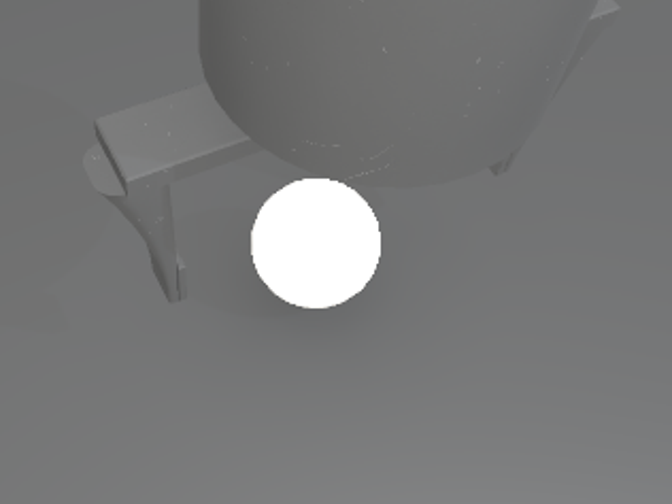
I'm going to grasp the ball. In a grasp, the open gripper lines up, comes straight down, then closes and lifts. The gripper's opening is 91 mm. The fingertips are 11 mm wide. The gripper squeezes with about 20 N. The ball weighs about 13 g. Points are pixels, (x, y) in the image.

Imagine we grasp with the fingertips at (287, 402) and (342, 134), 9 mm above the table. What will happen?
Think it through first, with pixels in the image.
Way in: clear.
The fingers overlap it by 26 mm from their tips.
Width at the pads: 34 mm
Once gripped, the pads press on it head-on.
Weight: about 13 g
Center of mass: (315, 243), 1 mm horizontally from the middle of where it's gripped
The pads can hold that.
Answer: It's held firmly, and lifts cleanly.
